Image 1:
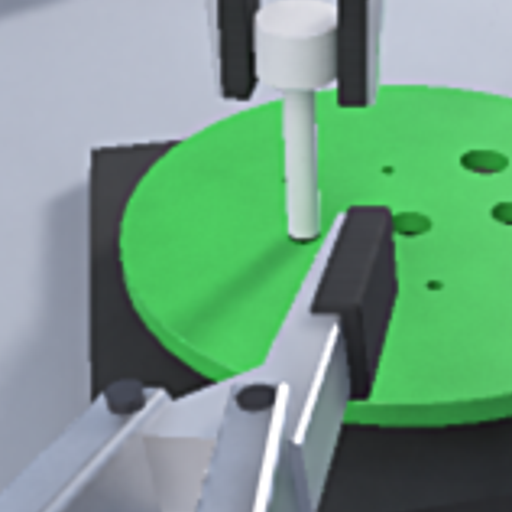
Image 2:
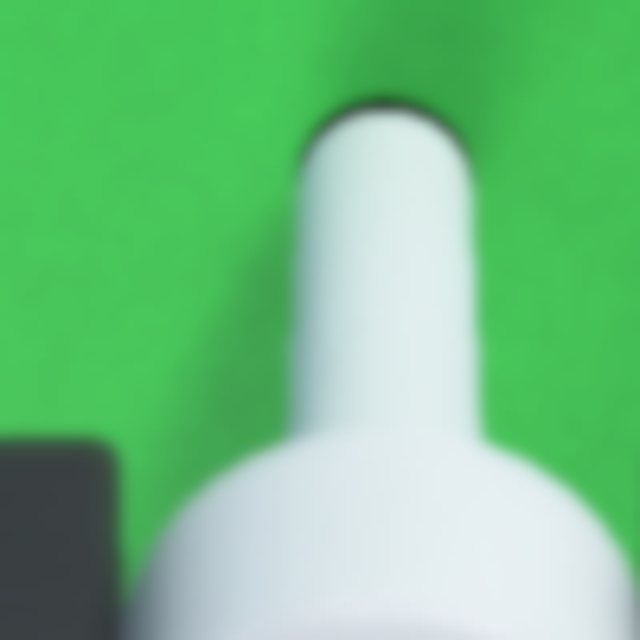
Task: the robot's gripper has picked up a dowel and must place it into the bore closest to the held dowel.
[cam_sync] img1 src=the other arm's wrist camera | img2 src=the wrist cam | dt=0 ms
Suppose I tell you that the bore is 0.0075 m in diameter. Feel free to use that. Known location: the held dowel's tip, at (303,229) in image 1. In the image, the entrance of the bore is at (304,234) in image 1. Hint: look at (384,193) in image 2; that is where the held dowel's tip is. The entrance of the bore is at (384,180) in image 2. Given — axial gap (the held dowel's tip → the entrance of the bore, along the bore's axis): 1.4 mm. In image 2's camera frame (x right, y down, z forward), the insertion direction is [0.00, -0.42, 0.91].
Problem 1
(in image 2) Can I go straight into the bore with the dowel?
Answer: No. Tilt the dowel's tail end 2 deg closer to the camera, pivoting on its tip. Then guide it straight in.
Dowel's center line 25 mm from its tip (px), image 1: (300,135)
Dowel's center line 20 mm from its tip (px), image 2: (384,398)
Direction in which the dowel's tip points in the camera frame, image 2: [0.00, -0.46, 0.89]
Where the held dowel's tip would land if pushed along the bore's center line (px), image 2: (384,180)
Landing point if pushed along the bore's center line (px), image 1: (304,234)
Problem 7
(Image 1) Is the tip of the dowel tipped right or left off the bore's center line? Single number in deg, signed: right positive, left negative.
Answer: 0
